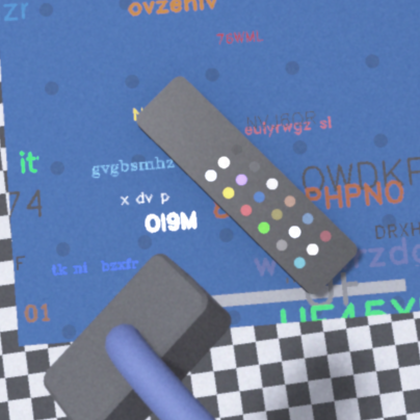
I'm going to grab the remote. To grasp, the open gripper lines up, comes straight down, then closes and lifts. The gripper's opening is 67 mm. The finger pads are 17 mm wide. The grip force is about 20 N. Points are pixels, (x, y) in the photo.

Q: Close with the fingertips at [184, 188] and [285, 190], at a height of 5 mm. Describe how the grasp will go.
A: A finger hits the remote on the way in.
